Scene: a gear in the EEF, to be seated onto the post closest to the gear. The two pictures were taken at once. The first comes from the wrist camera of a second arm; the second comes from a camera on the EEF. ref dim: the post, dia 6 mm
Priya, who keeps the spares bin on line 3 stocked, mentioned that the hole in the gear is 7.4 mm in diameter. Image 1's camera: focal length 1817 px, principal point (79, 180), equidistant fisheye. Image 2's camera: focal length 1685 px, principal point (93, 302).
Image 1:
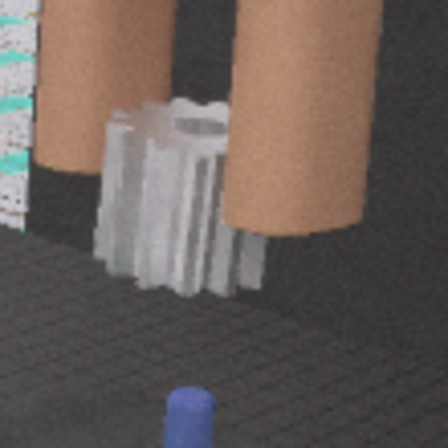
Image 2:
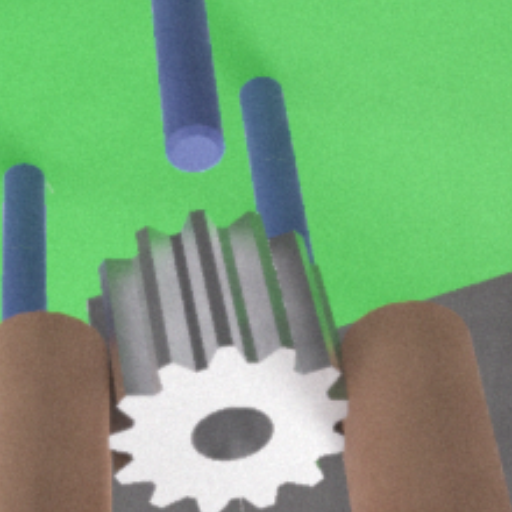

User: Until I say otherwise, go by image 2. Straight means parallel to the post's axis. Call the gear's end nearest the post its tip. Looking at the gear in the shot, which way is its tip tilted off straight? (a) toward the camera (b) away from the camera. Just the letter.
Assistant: a

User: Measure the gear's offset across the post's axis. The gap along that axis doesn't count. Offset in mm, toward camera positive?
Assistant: -3 mm

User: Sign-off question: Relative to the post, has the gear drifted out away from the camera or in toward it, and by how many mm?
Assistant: Out away from the camera, 3 mm

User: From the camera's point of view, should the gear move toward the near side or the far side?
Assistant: Toward the near side.

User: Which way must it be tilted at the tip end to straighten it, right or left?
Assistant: right

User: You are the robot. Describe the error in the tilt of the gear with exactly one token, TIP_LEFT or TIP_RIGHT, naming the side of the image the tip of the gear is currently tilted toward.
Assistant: TIP_LEFT

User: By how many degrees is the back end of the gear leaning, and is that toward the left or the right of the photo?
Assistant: 3.8°, toward the right.

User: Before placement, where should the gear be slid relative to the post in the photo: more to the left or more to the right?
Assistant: It should be slid more to the right.
